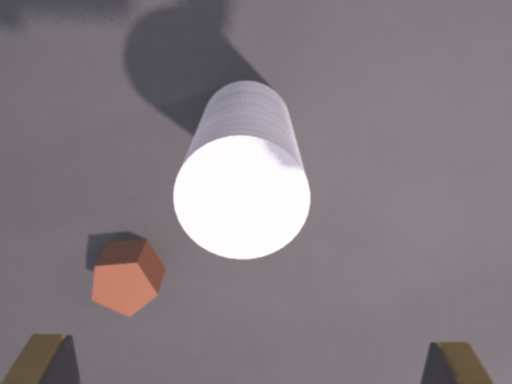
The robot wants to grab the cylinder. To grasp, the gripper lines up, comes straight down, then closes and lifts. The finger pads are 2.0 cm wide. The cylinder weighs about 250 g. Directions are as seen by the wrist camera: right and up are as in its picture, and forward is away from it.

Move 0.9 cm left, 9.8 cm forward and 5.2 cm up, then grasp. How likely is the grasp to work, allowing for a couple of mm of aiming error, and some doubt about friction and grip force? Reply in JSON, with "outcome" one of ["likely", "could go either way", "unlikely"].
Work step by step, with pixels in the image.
Open fingertips: (142, 171) and (323, 176)
Their height above the table: 8.7 cm
Way in: clear.
The fingers overlap it by 2.7 cm from their tips.
Width at the pads: 5.6 cm
Once gripped, the pads press on it head-on.
Weight: about 250 g
Center of mass: (244, 154), 0.1 cm horizontally from the middle of where it's gripped
The pads can hold that.
Answer: {"outcome": "likely"}
